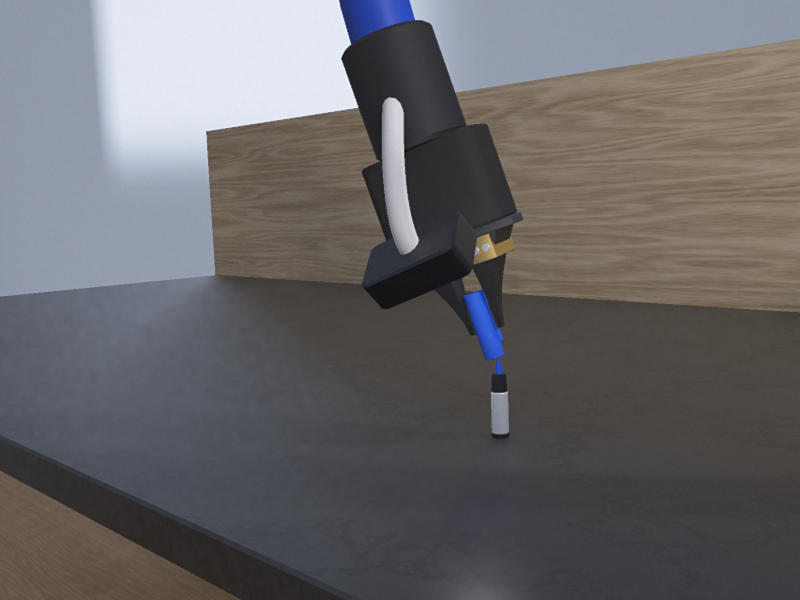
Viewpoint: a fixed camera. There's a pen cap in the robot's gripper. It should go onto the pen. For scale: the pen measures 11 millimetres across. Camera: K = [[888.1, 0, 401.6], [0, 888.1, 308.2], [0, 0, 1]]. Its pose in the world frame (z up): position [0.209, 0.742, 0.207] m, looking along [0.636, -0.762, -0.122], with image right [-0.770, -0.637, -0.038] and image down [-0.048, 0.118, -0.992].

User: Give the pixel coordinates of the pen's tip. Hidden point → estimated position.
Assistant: [498, 361]

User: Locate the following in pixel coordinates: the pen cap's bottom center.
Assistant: [495, 357]

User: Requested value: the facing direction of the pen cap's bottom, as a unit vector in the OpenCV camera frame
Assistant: [0.34, 0.94, 0.06]

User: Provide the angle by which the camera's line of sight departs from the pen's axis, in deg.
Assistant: 79°

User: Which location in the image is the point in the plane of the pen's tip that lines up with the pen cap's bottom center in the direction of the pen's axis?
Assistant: [495, 362]

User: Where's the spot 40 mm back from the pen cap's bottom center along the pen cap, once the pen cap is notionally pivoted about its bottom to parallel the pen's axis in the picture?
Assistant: [493, 299]

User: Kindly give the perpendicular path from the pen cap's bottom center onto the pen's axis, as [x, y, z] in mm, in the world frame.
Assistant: [0.7, -5.1, 0.0]

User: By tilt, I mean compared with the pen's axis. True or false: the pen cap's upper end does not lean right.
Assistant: true

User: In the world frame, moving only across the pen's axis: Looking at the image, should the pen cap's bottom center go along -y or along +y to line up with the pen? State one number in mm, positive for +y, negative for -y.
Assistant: -5.1

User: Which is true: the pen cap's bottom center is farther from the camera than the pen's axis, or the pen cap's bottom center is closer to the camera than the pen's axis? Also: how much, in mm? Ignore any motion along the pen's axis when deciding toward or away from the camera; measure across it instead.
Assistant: Hard to tell from this view: probably between 10.0 mm closer and 6.0 mm farther. I'd look again from closer, or from another side.
